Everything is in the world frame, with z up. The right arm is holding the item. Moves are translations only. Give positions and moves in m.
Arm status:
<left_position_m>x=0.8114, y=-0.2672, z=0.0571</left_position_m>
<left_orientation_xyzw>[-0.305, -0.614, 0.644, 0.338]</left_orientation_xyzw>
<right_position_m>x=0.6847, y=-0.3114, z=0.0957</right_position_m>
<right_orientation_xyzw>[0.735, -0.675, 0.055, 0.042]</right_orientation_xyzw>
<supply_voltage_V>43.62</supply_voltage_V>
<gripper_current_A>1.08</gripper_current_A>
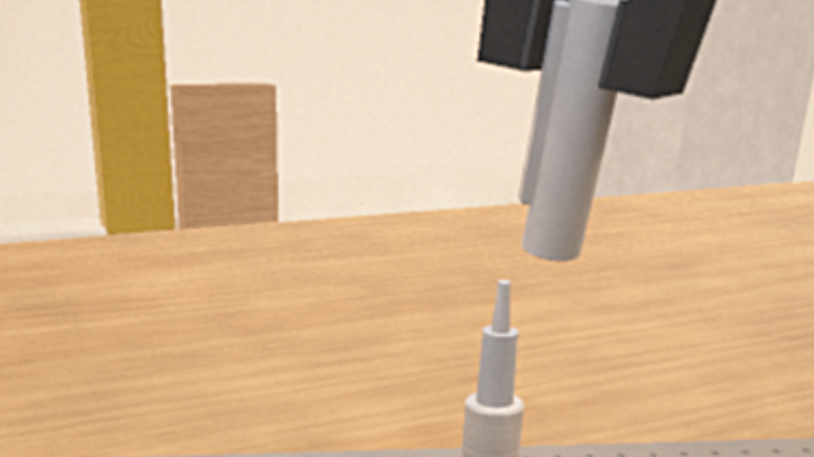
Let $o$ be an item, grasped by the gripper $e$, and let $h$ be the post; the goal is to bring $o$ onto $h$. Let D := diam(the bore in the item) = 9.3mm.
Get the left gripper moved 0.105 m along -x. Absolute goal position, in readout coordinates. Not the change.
x=0.7064, y=-0.2672, z=0.0571
